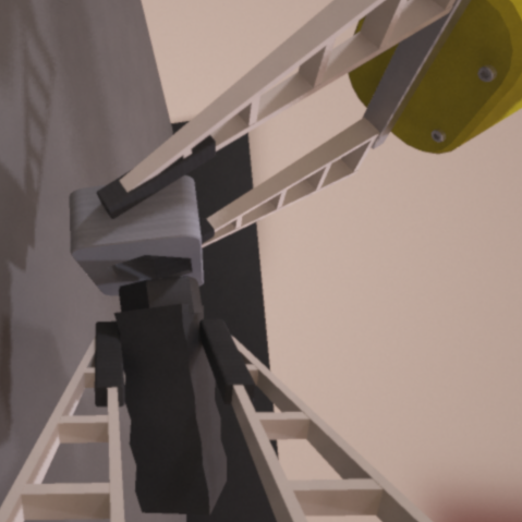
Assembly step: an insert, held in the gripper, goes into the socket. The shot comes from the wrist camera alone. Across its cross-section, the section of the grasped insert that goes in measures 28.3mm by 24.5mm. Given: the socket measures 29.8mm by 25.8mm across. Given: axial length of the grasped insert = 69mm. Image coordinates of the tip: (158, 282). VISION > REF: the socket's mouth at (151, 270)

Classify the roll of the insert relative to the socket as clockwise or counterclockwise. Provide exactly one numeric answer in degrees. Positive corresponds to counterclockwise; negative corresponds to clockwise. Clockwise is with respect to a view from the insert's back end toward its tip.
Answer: 12

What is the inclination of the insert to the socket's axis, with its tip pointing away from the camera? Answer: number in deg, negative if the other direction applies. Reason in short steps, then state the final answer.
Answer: If it were straight, the insert would be seen about 74° from end-on
It's seen about 84° from end-on
Its back end leans 84 - 74 = 10° away from the camera, so its tip points towards the camera
Answer: -10

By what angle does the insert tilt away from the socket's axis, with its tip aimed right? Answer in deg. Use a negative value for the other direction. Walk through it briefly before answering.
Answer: Tip at (158, 282)
50 mm back along its center line: (178, 433)
If it were straight, that would be at (171, 437)
The difference has a component of 7.7 px right
At about 3.18 px/mm, that's 7.7 / 3.18 = 2.4 mm
Its back end leans asin(2.4 / 50) = 3° that way, so its tip points left
Answer: -3

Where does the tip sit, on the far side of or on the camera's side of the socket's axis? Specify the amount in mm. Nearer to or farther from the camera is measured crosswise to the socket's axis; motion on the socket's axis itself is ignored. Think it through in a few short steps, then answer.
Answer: Tip at (158, 282), socket at (151, 270)
Gap along the axis ≈ 4.4 mm
Pushed straight in, it lands at (157, 270)
Its miss has a component of 0.6 px away from the camera
Scale that way ≈ 0.88 px/mm
Offset = 0.6 / 0.88 = 0.7 mm
Answer: far side, 0.7 mm

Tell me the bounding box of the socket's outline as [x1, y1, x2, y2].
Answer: [111, 256, 189, 281]
